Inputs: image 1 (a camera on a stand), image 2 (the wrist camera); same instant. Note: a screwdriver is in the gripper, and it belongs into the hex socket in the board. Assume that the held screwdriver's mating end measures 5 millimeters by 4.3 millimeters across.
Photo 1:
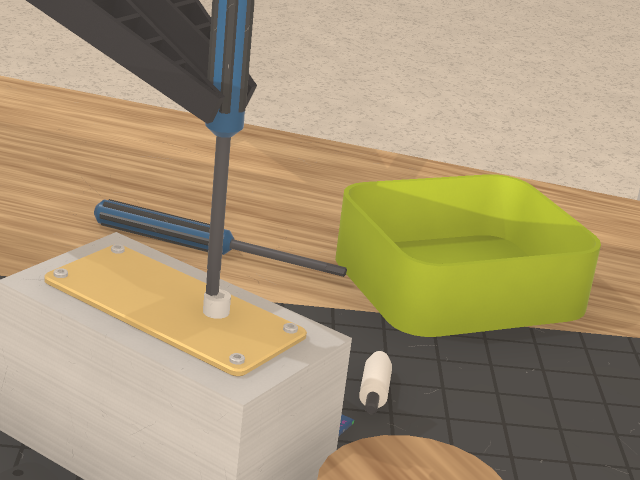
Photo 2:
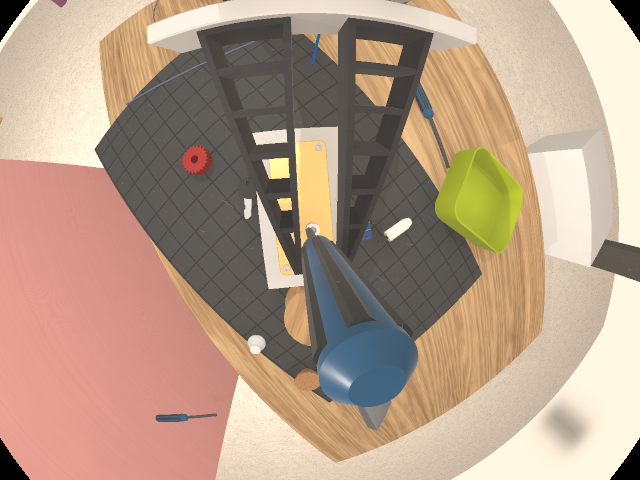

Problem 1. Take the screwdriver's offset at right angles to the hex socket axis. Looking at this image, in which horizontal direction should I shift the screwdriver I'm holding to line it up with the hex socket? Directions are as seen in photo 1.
To the right.
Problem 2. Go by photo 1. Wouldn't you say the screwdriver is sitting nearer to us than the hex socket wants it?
Yes
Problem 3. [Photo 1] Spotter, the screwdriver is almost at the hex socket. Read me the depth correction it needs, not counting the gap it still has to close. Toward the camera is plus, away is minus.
-2.0 mm
